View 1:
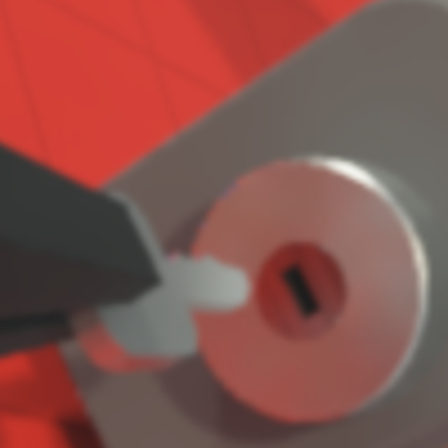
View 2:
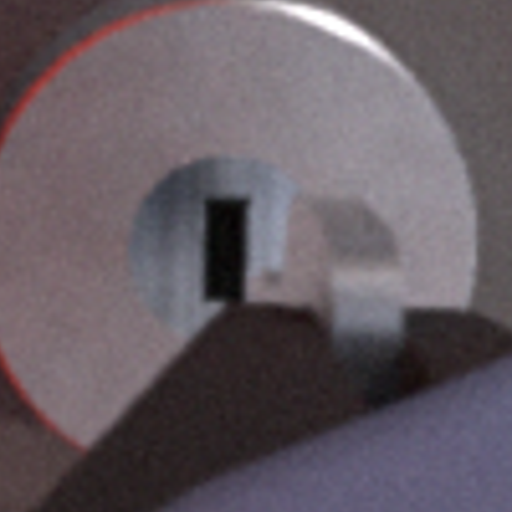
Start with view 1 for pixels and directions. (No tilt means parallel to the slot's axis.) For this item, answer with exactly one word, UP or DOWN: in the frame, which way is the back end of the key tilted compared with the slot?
UP
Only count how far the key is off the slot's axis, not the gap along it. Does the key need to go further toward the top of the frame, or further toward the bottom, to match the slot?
Further toward the bottom
